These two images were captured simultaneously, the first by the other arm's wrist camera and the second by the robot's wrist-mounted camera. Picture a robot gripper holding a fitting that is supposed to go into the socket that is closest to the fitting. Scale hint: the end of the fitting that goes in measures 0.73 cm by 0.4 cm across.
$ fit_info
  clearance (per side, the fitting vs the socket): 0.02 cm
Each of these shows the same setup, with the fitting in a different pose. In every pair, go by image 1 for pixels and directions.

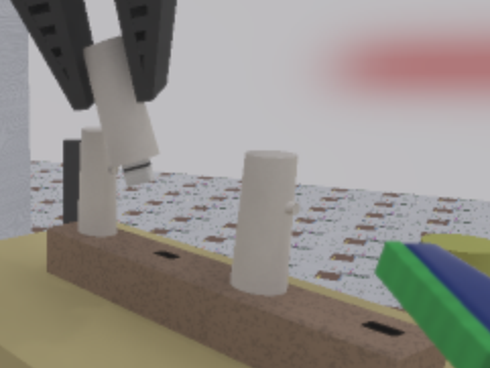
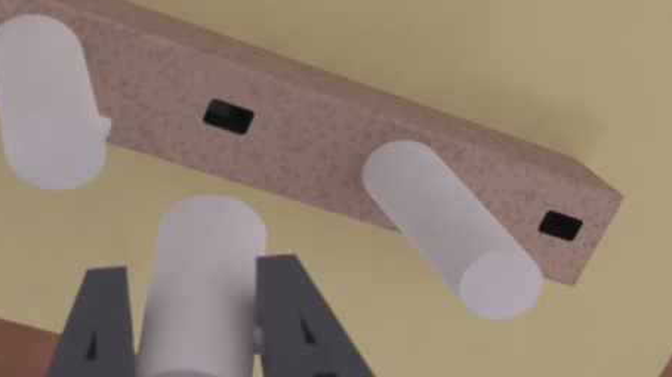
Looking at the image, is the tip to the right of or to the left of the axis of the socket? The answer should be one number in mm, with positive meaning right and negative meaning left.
-7.9
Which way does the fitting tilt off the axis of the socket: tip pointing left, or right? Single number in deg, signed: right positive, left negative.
17
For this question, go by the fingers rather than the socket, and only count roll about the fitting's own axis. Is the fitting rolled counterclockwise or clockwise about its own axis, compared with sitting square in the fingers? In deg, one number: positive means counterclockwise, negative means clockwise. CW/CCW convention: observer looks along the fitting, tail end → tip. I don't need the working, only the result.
-1
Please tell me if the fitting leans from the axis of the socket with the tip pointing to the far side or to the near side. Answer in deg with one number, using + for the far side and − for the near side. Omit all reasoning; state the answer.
-5
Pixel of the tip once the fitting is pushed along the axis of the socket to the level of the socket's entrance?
(138,254)

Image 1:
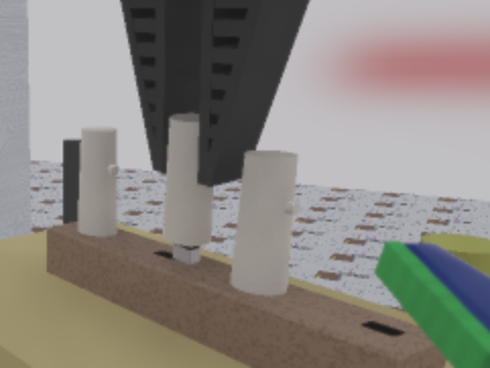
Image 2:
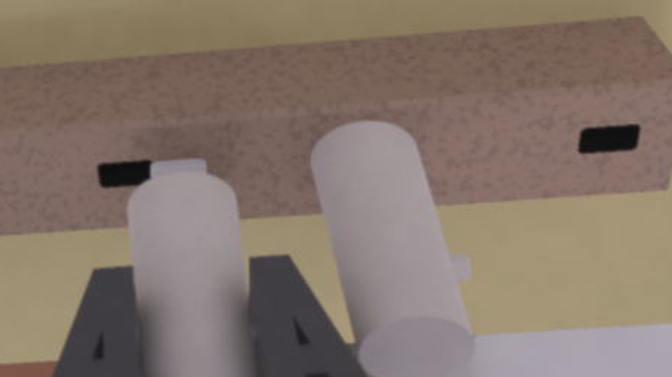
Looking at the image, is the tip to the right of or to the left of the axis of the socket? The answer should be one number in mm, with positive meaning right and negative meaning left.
5.2
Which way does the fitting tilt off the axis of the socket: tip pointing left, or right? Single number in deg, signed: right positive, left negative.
1
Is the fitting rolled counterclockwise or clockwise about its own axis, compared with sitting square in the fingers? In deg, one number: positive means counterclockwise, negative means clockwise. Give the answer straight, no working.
0
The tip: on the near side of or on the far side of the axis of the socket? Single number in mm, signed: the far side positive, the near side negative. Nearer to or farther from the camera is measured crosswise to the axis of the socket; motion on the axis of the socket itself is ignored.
-4.7
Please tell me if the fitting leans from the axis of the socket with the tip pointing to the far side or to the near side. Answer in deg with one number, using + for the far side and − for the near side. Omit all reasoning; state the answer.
5
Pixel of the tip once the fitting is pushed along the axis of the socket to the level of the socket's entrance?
(185,260)

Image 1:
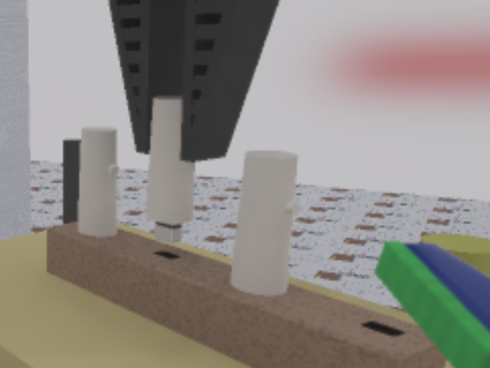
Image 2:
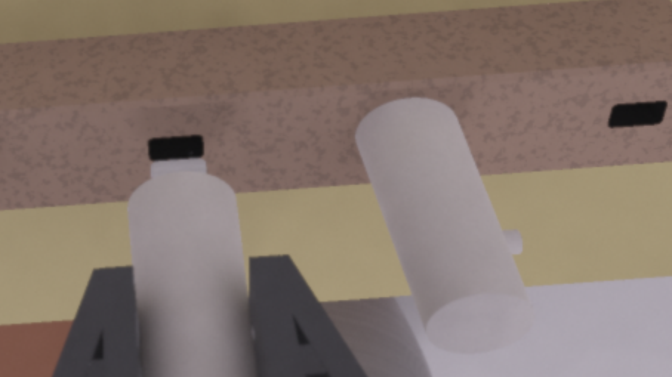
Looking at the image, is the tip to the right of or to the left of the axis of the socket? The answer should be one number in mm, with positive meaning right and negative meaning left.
0.0
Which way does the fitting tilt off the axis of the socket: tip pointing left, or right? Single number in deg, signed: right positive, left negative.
0
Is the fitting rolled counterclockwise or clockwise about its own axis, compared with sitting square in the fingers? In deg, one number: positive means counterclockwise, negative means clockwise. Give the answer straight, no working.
0
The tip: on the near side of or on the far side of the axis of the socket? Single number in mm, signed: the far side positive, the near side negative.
0.0
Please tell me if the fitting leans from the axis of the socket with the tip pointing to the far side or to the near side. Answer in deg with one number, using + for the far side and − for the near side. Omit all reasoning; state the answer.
0
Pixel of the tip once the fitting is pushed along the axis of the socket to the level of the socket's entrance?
(166,254)

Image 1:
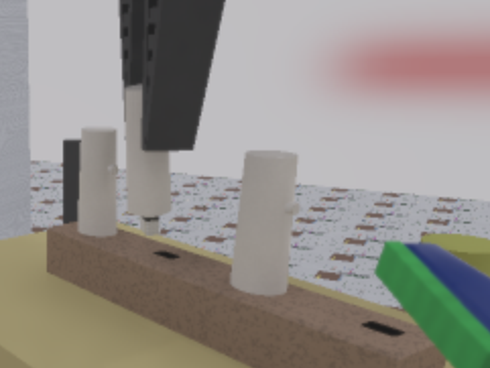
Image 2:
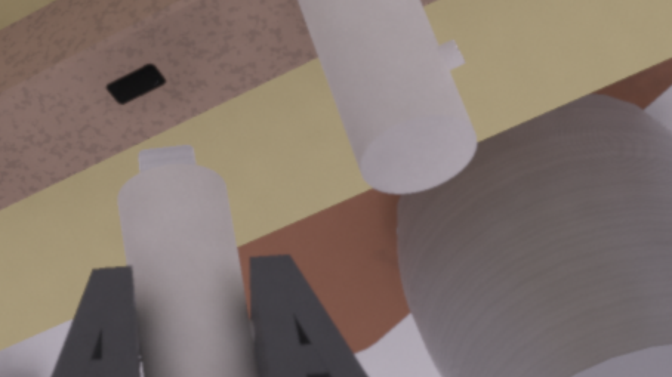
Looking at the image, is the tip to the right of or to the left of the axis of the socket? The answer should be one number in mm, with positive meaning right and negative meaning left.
-4.9
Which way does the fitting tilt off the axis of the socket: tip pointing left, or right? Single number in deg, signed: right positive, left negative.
4
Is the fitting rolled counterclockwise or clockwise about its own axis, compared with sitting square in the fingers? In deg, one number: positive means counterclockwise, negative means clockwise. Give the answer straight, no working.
0
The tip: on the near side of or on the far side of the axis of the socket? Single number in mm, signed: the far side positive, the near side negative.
-4.8
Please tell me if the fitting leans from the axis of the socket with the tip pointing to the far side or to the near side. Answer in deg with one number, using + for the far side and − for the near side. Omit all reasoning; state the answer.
4
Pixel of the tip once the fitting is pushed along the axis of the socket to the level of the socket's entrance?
(148,259)

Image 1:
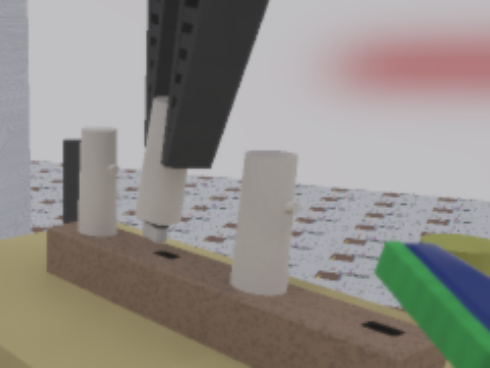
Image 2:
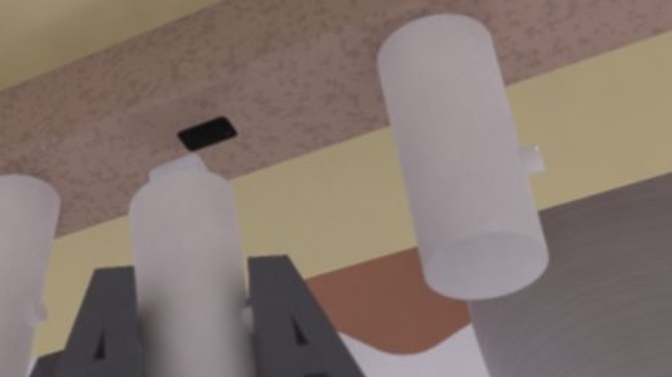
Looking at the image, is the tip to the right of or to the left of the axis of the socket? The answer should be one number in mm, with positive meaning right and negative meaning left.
-3.8
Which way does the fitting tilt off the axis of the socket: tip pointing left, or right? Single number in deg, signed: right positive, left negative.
-5
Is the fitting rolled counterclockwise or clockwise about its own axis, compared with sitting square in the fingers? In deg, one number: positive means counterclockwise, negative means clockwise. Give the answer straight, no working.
23
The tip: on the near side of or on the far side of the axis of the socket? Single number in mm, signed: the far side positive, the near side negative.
2.9
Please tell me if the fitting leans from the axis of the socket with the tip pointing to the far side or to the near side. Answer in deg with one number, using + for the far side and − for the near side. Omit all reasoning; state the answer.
5
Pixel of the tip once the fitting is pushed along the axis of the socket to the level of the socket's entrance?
(153,251)
